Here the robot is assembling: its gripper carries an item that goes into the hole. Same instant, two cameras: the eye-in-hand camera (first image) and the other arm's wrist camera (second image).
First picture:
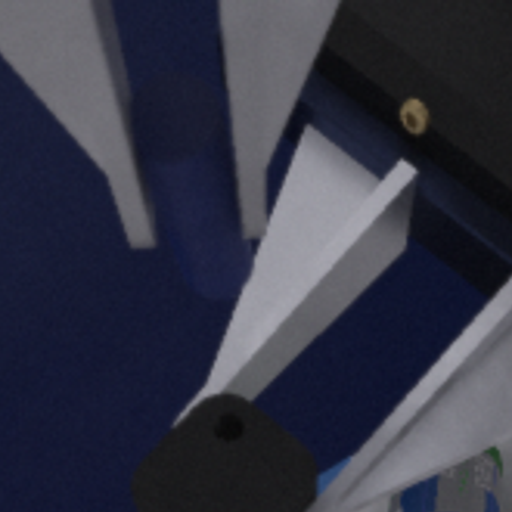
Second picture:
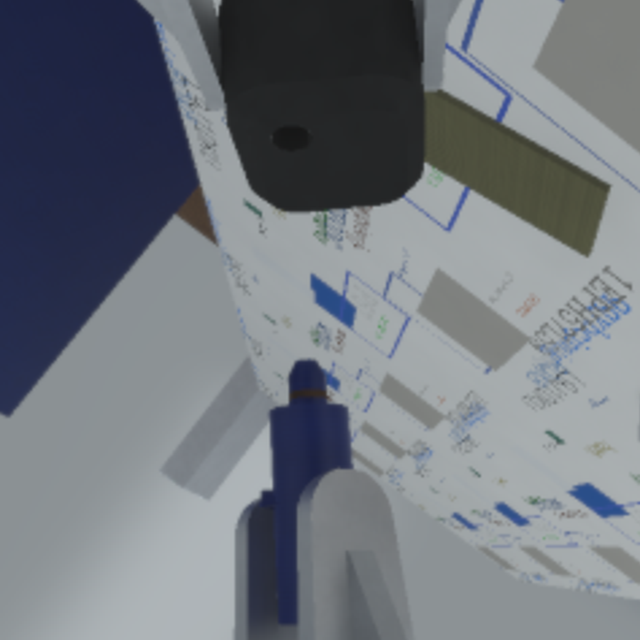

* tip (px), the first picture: (226, 291)
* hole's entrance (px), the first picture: (228, 427)
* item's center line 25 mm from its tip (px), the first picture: (177, 131)
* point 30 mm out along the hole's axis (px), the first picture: (206, 303)
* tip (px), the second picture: (306, 361)
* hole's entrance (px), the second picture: (291, 139)
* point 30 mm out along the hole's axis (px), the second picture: (313, 388)
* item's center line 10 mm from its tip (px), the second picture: (312, 456)
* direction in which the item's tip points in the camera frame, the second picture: [-0.07, -0.99, 0.07]
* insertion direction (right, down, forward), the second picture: [-0.11, -0.98, 0.17]
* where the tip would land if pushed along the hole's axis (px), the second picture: (284, 119)
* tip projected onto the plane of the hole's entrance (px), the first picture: (243, 409)
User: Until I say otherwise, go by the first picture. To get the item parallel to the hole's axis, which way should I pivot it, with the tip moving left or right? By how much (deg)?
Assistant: left, 6 degrees
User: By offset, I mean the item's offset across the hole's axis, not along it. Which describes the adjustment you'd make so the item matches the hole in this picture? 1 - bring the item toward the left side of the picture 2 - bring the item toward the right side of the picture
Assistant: 1
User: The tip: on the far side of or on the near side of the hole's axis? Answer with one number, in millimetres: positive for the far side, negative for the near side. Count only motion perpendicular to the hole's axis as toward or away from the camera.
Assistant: 2.5
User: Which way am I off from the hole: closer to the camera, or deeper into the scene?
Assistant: Deeper into the scene.
